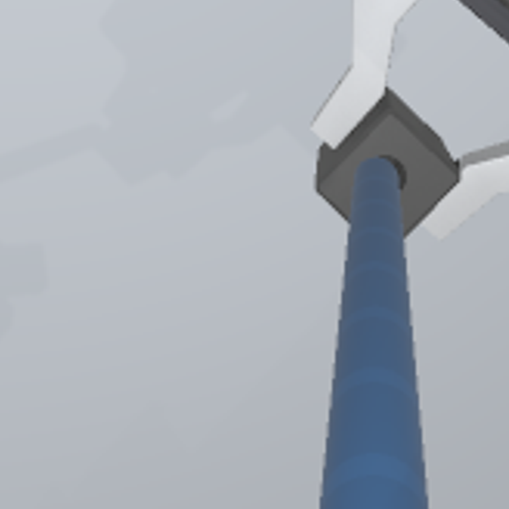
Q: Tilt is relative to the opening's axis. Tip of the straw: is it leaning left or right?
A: Right.
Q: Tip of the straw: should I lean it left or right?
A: Left.
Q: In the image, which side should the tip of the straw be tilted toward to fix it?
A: Left
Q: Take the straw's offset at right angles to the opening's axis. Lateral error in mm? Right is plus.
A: -3 mm
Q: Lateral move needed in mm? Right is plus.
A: 3 mm
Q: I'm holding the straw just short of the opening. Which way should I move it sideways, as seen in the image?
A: Right.
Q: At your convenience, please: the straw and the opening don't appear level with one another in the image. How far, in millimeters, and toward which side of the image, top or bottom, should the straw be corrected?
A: Toward the bottom, 6 mm
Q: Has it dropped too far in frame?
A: No
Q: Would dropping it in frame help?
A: Yes
